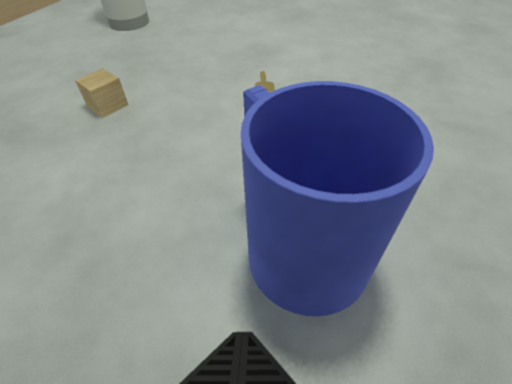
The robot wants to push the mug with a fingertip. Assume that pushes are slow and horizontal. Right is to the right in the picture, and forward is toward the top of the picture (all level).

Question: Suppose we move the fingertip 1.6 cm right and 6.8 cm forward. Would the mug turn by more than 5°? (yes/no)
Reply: yes

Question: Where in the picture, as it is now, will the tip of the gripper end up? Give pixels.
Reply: [269, 233]

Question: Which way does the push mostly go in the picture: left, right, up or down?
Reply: up

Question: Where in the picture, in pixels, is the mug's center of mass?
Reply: [309, 207]
